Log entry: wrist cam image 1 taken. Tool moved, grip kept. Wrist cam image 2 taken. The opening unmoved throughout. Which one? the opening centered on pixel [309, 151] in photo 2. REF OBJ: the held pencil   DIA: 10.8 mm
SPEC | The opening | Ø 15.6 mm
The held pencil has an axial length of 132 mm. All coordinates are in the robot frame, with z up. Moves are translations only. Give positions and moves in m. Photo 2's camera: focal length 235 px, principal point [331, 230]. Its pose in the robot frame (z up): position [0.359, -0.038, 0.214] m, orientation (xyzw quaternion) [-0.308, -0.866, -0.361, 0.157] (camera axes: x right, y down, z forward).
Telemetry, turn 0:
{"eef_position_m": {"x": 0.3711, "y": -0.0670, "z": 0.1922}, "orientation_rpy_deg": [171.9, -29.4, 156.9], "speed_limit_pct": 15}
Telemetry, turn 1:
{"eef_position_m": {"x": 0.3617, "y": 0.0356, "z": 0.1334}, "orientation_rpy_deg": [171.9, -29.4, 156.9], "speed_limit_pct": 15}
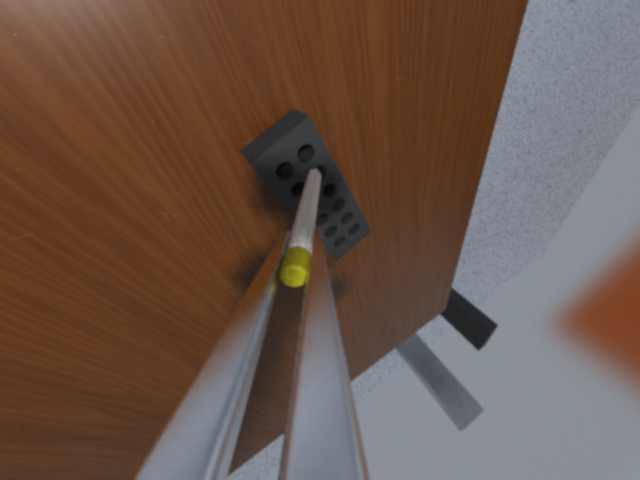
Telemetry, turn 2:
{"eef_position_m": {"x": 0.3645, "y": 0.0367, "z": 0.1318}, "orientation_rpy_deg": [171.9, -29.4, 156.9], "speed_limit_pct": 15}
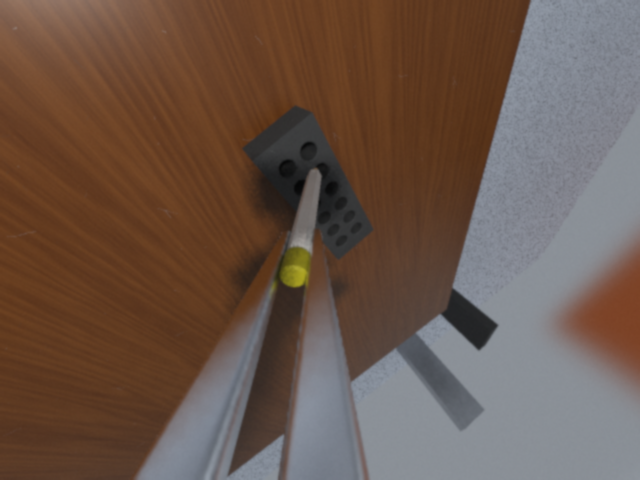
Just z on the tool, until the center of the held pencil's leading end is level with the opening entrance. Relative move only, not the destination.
{"x": 0.0000, "y": 0.0000, "z": -0.0099}
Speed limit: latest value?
15%
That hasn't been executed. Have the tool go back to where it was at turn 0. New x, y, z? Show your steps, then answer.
Now at {"x": 0.3645, "y": 0.0367, "z": 0.1318}
Move by {"x": 0.0066, "y": -0.1037, "z": 0.0604}
x: 0.3645 + 0.0066 = 0.3711
y: 0.0367 - 0.1037 = -0.0670
z: 0.1318 + 0.0604 = 0.1922
Answer: {"x": 0.3711, "y": -0.0670, "z": 0.1922}
